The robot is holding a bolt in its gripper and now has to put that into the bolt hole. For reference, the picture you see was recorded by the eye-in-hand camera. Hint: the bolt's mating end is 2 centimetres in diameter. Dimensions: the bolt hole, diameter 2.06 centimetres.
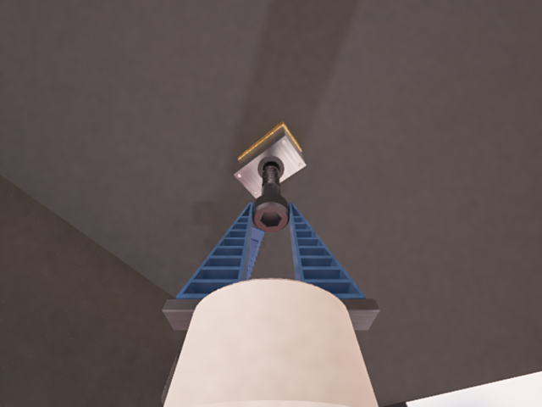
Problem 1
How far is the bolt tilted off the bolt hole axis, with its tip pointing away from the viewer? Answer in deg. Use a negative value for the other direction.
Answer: 0

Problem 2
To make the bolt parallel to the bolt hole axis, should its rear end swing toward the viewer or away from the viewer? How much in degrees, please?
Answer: 0 degrees
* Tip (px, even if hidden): [270, 173]
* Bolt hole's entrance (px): [270, 169]
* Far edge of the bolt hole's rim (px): [270, 177]
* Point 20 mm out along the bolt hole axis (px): [270, 176]
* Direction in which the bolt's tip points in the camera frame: [0.00, -0.56, 0.83]
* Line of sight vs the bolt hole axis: 24 degrees

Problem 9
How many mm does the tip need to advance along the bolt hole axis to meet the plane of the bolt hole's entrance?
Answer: Can't tell exactly from this far: about 0 to 25 mm. A closer look would settle it.
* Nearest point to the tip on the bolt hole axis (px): [270, 173]
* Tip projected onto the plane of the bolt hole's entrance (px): [270, 169]
